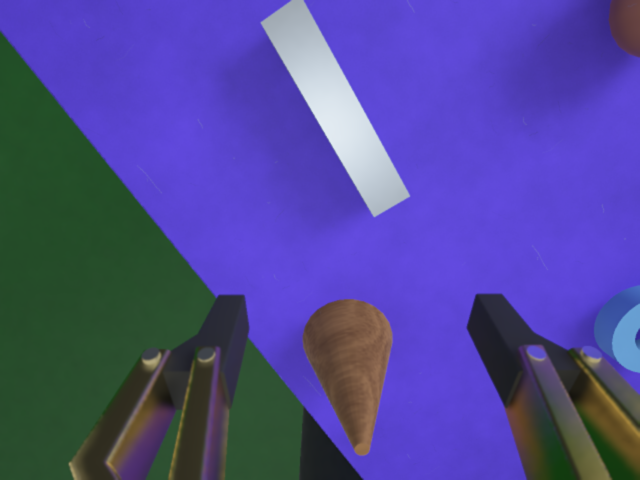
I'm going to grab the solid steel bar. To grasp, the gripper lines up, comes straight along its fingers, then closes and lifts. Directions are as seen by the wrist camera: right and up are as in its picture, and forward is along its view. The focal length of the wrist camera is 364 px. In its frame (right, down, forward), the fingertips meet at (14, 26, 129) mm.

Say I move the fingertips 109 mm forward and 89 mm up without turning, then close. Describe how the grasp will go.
It's held firmly, and lifts cleanly.

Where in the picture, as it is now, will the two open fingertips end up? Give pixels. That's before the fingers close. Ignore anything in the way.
(279, 142) and (400, 142)

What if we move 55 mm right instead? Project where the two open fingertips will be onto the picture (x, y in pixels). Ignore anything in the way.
(402, 312) and (625, 311)

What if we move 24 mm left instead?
(179, 312) and (403, 311)

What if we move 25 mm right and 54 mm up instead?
(319, 159) and (542, 158)

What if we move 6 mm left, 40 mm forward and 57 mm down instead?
(251, 417) and (421, 416)
